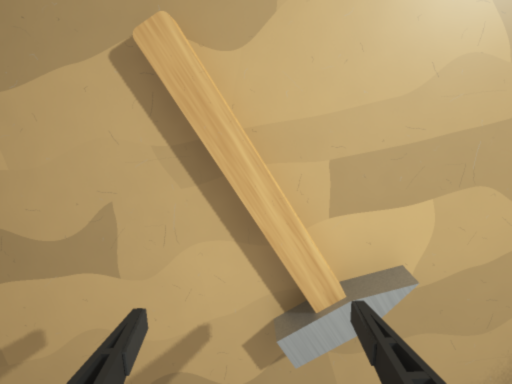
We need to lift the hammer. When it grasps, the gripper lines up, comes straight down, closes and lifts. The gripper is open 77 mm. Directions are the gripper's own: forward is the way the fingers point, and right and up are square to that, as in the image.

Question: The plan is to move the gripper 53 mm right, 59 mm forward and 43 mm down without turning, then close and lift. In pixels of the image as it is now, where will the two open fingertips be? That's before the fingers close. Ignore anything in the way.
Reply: [275, 318] and [408, 313]

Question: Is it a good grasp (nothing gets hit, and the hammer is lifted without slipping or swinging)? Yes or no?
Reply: Yes

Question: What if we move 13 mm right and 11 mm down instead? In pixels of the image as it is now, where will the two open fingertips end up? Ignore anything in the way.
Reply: [185, 341] and [382, 333]

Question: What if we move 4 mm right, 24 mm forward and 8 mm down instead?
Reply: [171, 300] and [342, 294]
